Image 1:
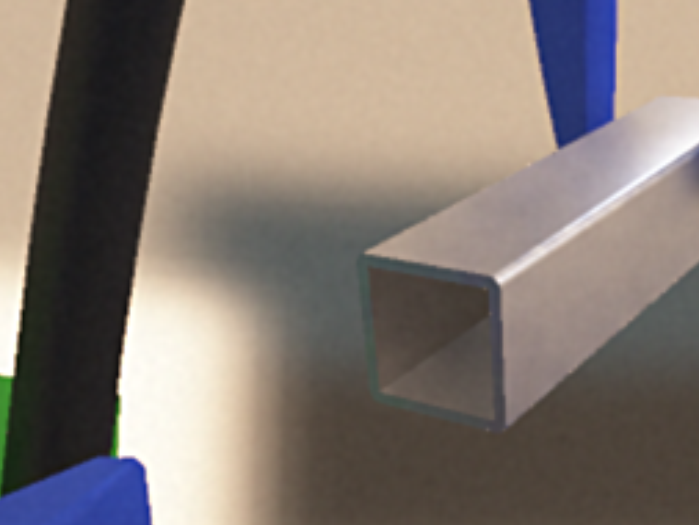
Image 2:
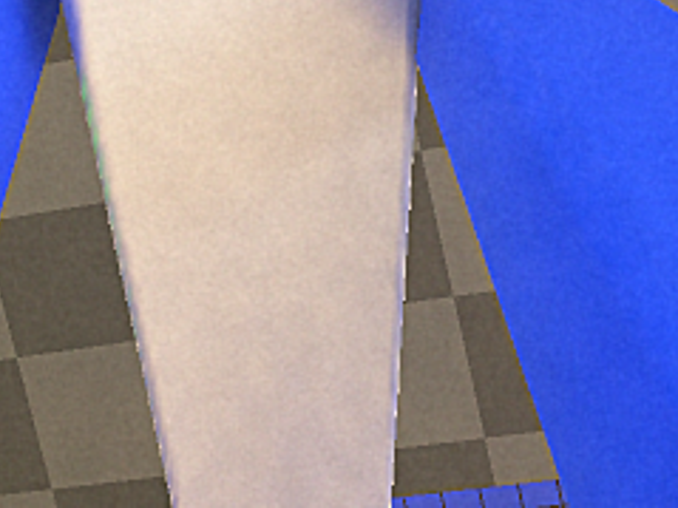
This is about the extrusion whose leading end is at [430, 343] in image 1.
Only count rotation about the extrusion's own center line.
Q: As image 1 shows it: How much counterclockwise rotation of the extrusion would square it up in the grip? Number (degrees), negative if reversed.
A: 12
